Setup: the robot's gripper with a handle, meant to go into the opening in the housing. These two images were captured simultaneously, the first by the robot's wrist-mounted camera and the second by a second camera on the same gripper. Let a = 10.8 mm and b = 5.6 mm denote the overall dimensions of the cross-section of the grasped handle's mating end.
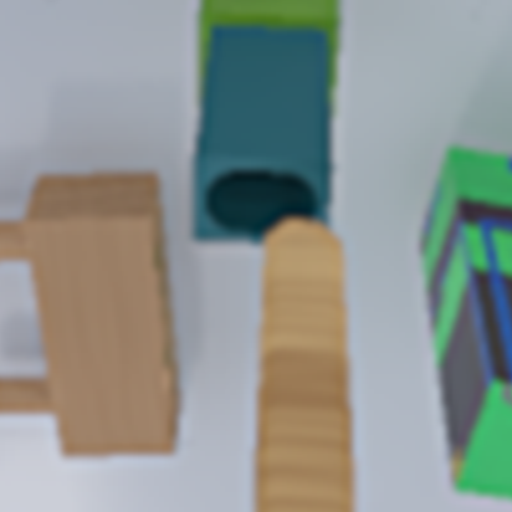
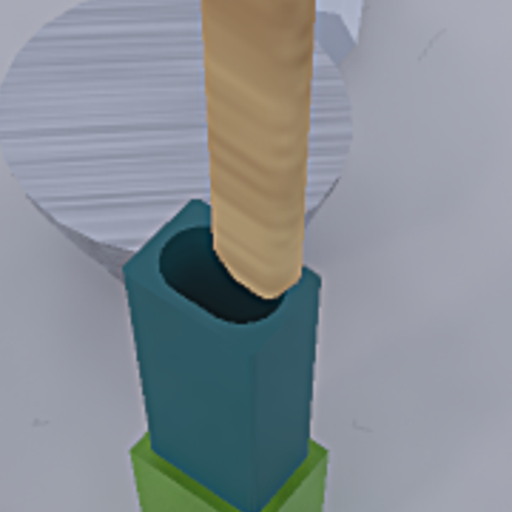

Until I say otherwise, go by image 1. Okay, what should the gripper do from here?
Shift the handle 6 mm left. Then slide it straight in.
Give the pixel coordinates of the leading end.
[303, 231]
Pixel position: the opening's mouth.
[261, 202]
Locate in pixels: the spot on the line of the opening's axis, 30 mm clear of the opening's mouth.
[255, 338]
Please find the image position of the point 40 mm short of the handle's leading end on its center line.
[304, 435]
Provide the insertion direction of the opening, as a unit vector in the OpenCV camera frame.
[0.00, -0.51, 0.86]
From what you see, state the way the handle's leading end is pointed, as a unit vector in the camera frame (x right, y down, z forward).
[0.00, -0.51, 0.86]
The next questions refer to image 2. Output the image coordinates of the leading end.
[257, 278]
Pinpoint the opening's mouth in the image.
[222, 274]
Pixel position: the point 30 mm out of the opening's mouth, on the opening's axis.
[214, 76]
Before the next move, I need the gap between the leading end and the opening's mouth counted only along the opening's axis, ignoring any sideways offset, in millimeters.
5 mm
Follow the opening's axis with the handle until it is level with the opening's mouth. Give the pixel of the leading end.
[257, 306]
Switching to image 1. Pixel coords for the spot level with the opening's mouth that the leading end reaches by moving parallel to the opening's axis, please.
[303, 211]
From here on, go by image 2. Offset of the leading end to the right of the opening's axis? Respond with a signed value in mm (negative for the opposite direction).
4
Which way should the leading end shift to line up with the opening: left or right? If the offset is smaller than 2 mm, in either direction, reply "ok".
left
